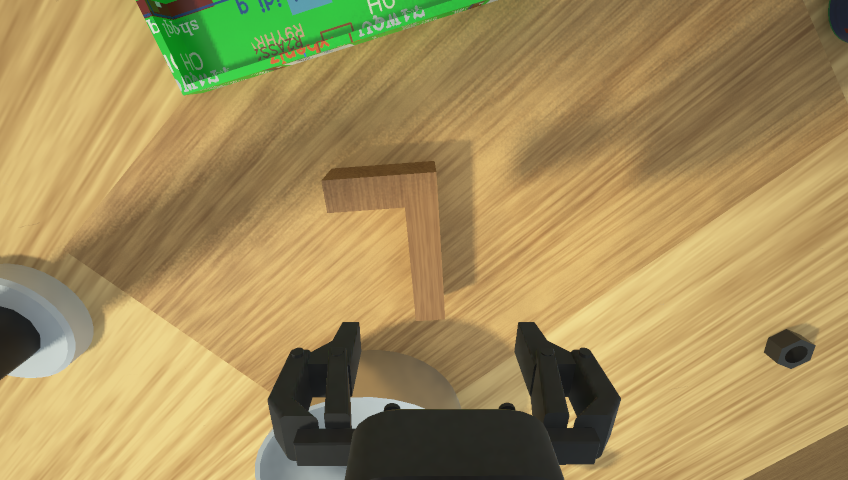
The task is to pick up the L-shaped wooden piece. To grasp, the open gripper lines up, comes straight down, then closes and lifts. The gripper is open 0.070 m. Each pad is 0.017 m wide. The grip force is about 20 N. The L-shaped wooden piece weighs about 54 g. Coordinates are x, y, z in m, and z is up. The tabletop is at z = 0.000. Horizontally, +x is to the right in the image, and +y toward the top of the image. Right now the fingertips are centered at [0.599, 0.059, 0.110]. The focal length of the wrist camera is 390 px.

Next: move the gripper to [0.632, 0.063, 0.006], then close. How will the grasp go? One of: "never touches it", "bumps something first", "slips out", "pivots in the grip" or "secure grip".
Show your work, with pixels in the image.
Open fingertips: [428, 235] and [529, 236]
Their height above the table: 0.006 m
Way in: a finger hits the L-shaped wooden piece at [428, 261].
Answer: bumps something first

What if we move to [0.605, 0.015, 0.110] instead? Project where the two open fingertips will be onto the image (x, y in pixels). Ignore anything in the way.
[379, 410] and [520, 409]

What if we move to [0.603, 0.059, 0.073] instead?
[377, 293] and [507, 293]
